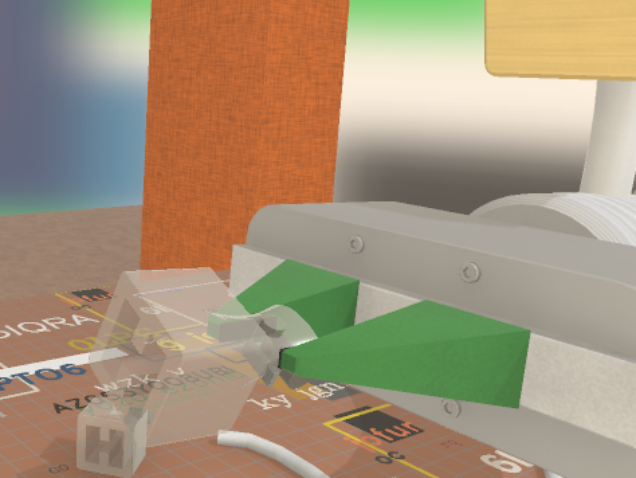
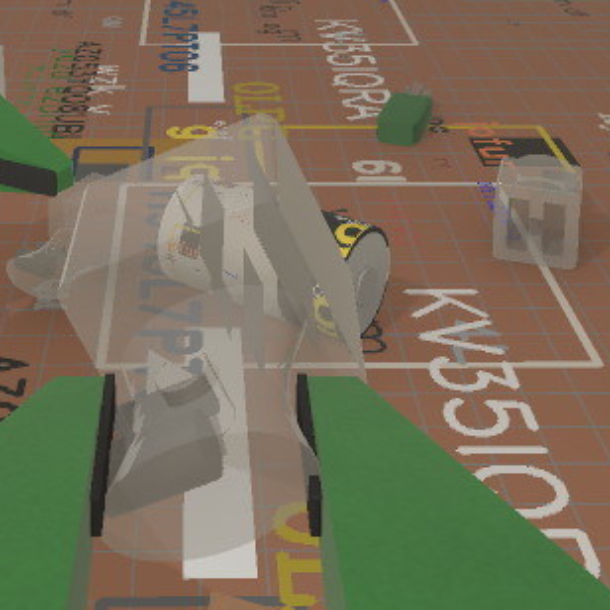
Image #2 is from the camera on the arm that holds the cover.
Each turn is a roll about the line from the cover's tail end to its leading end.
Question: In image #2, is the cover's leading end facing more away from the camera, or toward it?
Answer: Away
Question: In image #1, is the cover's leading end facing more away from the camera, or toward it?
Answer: Toward
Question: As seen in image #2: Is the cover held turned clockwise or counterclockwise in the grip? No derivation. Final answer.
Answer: Counterclockwise
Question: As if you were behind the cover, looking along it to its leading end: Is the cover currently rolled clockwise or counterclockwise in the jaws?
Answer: Counterclockwise
